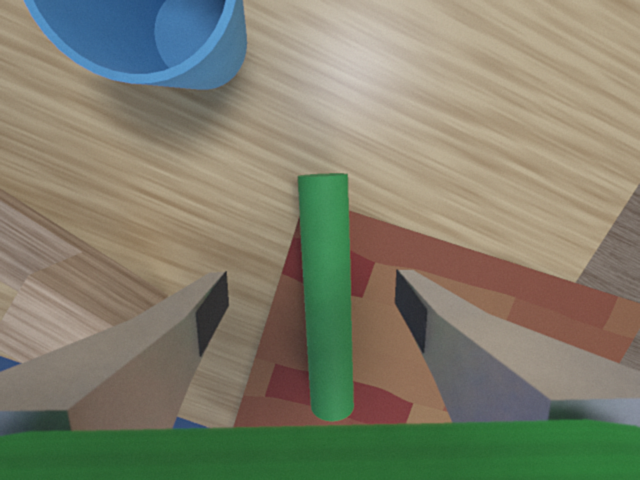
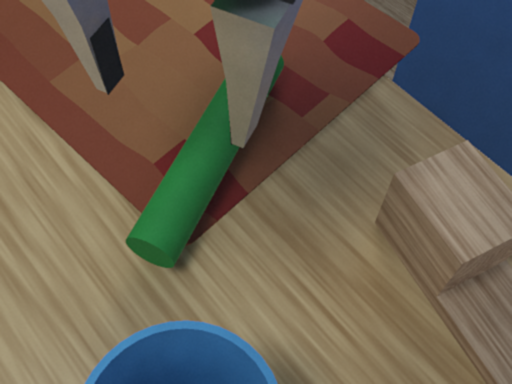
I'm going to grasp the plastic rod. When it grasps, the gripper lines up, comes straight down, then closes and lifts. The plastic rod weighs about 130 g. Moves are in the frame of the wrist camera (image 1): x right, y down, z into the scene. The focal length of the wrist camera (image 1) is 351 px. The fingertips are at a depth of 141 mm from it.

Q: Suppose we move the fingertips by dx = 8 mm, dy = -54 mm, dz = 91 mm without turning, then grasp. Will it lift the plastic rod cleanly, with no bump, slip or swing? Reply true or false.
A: true
